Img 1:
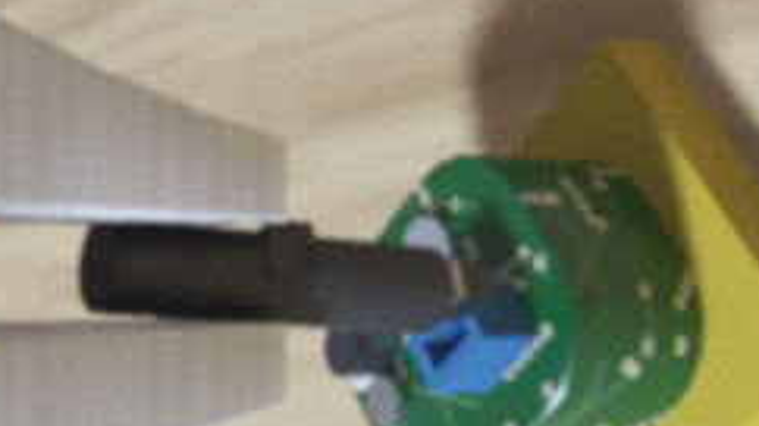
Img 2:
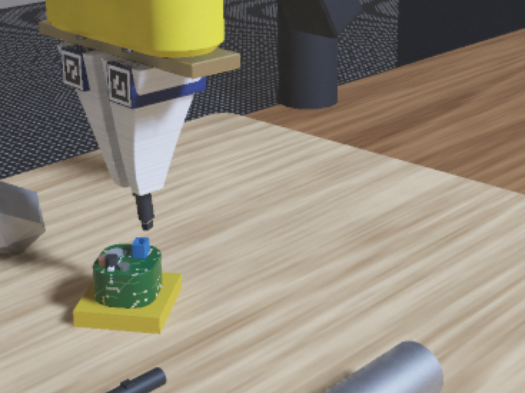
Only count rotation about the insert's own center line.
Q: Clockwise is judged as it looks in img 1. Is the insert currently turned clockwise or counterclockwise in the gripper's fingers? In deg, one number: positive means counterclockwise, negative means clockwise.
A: 25
